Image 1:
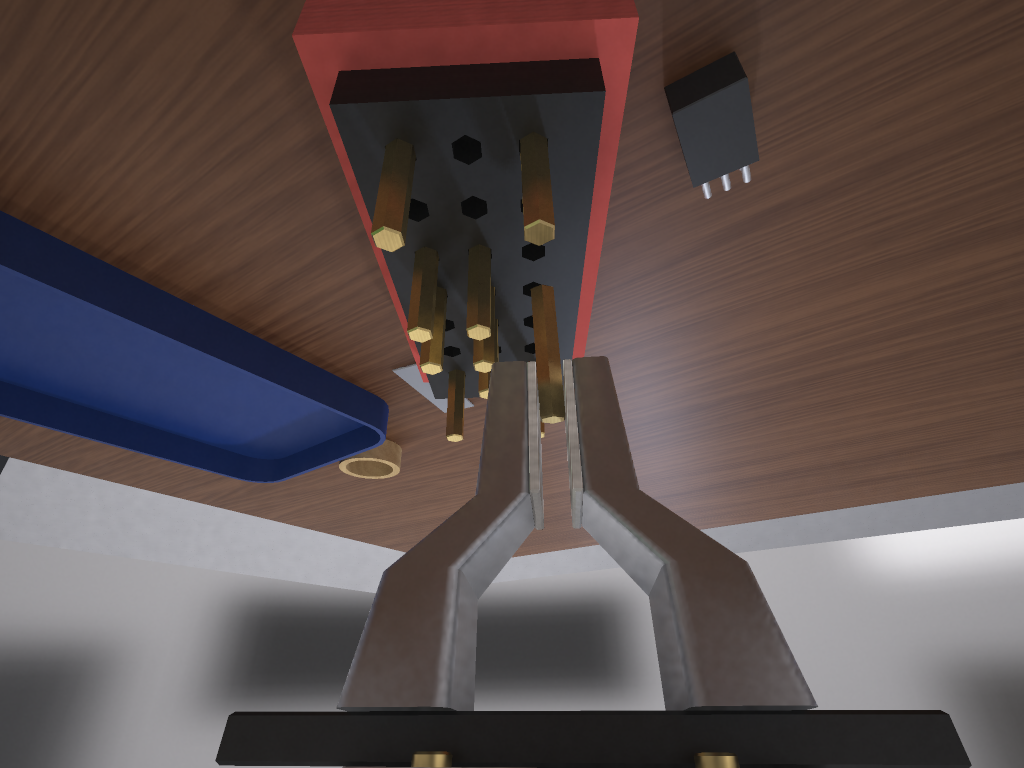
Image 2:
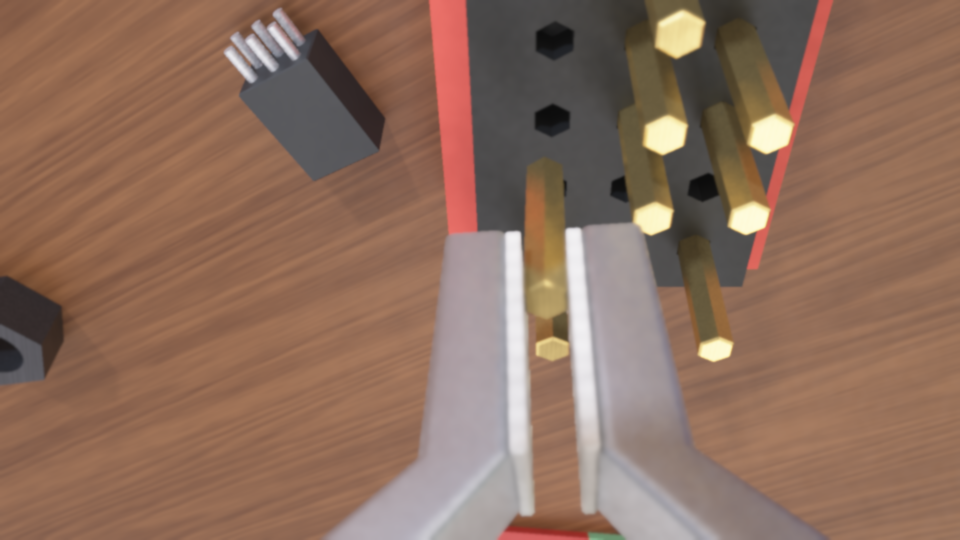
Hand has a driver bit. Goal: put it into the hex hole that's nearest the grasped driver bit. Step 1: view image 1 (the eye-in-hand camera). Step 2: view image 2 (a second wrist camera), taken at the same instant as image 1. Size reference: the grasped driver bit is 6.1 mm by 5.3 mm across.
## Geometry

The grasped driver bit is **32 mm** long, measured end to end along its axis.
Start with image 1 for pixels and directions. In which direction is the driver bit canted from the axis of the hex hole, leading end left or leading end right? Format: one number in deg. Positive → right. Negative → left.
-1.0
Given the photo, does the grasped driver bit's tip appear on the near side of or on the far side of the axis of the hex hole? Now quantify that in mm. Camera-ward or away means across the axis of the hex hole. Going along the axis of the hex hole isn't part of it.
near side, 0.4 mm
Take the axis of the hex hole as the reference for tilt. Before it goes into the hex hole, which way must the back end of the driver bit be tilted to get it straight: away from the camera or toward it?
The back end must be tilted 9.4° toward the camera.
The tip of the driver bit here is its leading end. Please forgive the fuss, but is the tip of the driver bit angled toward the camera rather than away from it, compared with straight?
Yes
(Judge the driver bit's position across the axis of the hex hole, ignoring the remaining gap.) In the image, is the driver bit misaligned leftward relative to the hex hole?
No
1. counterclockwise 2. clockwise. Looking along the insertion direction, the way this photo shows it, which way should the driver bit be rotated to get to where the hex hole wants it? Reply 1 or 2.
2
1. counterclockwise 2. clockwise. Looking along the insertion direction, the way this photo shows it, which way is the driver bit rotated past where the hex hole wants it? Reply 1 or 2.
1
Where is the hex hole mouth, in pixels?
(533, 251)
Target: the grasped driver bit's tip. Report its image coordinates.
(542, 290)
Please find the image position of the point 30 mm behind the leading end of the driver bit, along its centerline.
(552, 413)
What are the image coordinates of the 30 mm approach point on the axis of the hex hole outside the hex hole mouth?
(539, 352)
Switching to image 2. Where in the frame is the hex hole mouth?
(552, 120)
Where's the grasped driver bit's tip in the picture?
(545, 173)
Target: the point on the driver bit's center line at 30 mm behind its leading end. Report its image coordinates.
(545, 294)
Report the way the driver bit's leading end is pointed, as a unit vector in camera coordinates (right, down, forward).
[0.06, -0.58, 0.81]
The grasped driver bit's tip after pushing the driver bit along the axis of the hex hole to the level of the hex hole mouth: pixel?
(543, 123)
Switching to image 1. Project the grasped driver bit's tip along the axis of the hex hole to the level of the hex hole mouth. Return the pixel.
(539, 250)
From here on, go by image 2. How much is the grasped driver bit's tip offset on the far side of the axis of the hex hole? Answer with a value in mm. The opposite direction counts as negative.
0.4
